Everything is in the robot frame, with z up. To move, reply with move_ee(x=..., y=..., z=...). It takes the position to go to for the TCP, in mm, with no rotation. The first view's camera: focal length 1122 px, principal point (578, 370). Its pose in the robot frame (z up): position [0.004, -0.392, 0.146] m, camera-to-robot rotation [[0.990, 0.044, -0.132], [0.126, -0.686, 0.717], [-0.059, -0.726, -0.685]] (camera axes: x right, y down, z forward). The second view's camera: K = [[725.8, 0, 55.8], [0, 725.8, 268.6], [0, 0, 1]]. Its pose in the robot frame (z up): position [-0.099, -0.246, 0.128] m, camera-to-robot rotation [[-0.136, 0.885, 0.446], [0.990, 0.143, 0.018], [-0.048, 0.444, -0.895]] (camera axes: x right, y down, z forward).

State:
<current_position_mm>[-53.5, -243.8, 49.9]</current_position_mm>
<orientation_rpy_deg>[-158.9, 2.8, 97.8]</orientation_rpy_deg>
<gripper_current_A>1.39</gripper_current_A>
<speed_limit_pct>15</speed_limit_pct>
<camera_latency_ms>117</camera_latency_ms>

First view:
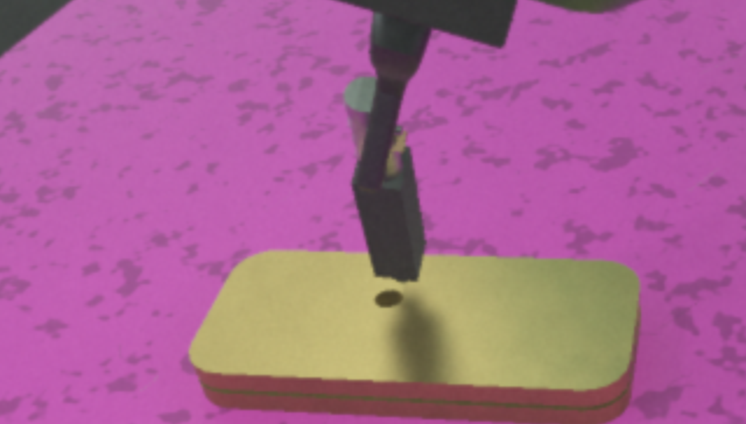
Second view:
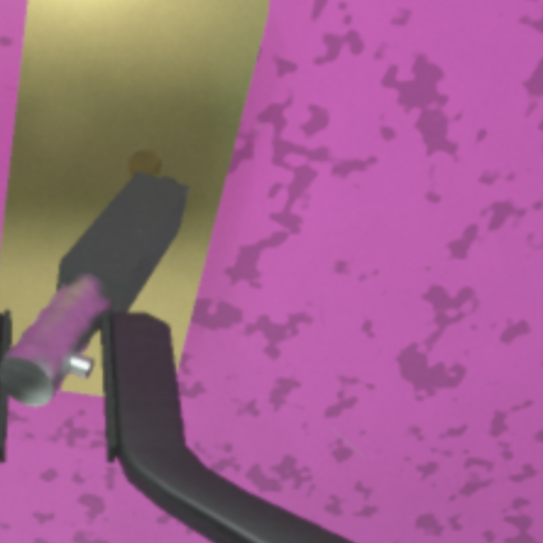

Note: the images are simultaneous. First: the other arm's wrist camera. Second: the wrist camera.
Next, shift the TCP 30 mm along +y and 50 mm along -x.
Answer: move_ee(x=-103.5, y=-213.8, z=49.9)

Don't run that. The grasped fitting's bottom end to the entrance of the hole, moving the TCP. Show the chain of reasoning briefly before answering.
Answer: Now at [-53.5, -243.8, 49.9]
Move by [-2.4, -4.3, -2.9]
x: -53.5 - 2.4 = -55.9
y: -243.8 - 4.3 = -248.1
z: 49.9 - 2.9 = 47.0
Final answer: move_ee(x=-55.9, y=-248.1, z=47.0)

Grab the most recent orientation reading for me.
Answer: [-158.9, 2.8, 97.8]
